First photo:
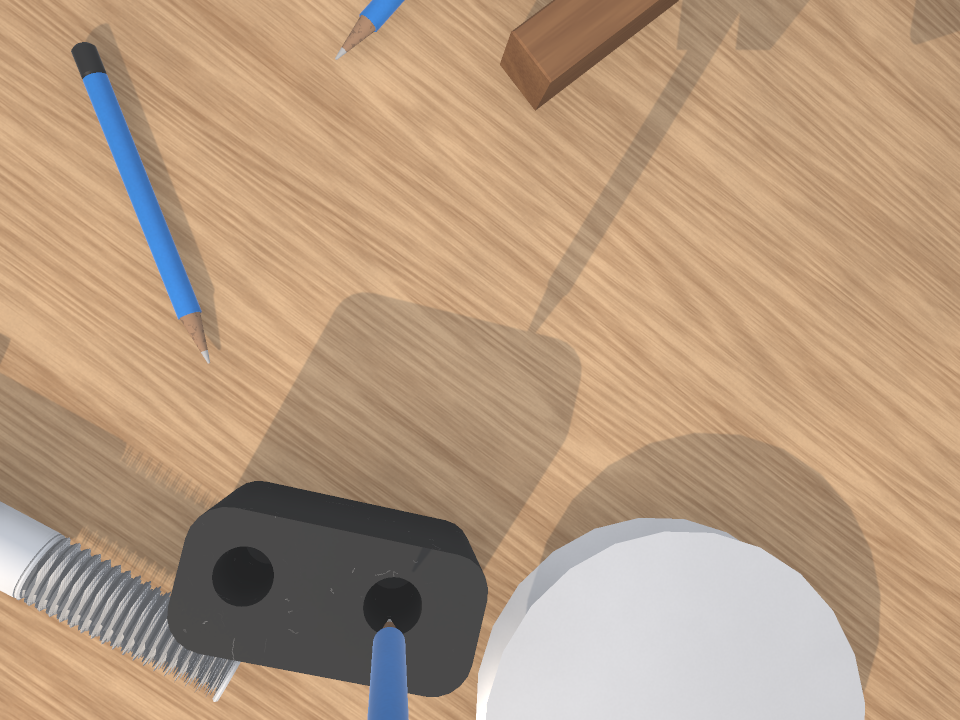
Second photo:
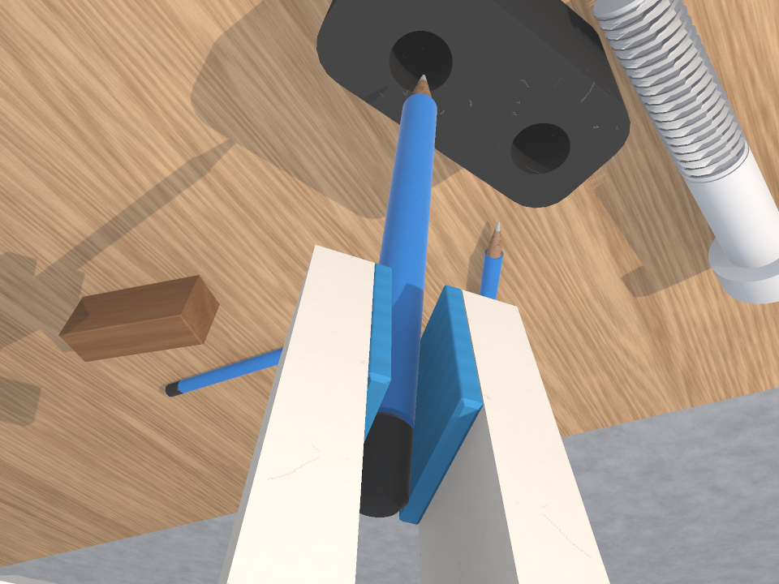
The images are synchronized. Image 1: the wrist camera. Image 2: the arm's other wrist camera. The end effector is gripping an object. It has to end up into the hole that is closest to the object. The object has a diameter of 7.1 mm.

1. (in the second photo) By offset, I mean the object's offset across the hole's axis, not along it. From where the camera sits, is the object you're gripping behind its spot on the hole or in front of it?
In front

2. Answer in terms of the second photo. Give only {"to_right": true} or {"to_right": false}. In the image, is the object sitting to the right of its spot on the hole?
{"to_right": true}

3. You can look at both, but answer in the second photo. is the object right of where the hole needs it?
yes
